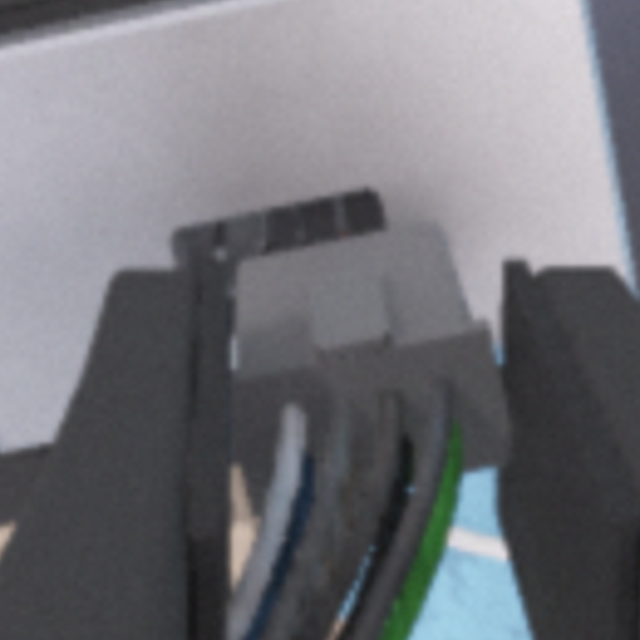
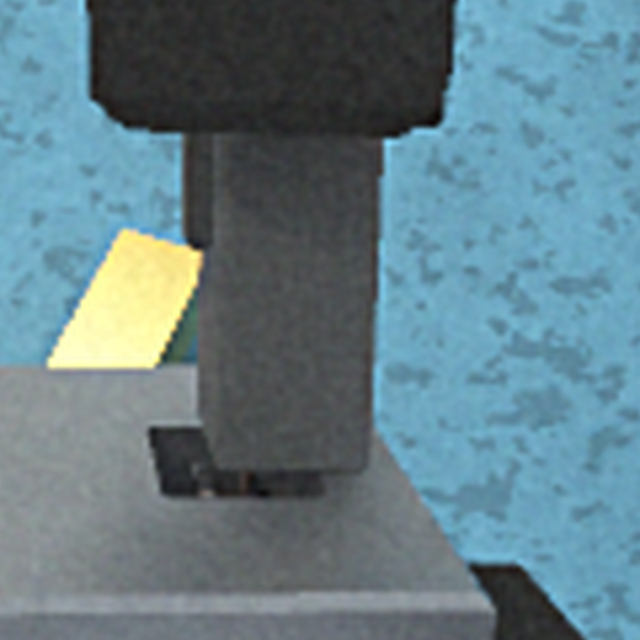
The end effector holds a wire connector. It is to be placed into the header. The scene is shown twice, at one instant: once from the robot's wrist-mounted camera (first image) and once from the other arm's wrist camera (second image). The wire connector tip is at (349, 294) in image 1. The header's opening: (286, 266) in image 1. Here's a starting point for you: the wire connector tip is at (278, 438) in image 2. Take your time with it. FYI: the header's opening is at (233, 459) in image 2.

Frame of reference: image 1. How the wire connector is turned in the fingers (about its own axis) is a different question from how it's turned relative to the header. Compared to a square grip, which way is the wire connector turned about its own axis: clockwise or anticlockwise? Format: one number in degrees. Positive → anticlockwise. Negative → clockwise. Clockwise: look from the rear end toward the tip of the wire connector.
12

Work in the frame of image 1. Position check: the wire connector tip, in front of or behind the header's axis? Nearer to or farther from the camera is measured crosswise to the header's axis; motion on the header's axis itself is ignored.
behind

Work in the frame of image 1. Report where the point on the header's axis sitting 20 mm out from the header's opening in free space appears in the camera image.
(292, 362)

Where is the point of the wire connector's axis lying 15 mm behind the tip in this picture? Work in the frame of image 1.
(361, 366)

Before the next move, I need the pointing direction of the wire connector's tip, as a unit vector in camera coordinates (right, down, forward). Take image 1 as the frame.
[-0.07, -0.31, 0.95]

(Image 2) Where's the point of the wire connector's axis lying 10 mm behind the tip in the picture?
(283, 266)

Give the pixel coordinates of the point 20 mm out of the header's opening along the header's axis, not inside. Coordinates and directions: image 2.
(241, 95)

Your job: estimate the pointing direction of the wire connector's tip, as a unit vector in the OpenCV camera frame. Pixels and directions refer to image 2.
[0.00, 0.96, 0.30]

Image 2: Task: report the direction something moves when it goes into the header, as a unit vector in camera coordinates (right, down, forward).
[0.00, 0.96, 0.30]

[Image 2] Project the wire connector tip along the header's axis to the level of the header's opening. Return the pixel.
(278, 441)

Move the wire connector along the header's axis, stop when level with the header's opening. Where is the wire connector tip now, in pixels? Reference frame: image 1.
(349, 293)
